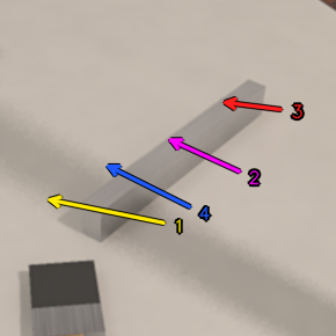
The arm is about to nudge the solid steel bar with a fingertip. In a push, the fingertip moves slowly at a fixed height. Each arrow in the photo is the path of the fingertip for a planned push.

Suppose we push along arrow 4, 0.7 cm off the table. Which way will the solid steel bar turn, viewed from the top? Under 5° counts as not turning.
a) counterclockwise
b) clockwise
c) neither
b
